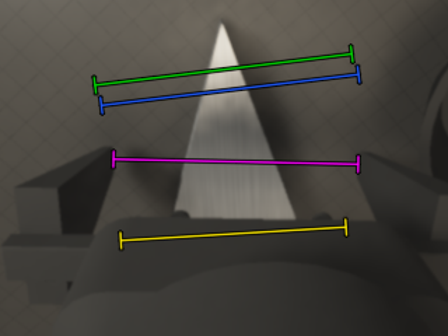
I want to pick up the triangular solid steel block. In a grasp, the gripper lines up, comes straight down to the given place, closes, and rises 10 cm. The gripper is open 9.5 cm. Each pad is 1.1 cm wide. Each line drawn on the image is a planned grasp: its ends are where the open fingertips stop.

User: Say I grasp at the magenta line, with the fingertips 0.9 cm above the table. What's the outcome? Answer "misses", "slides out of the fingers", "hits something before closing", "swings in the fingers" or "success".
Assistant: success
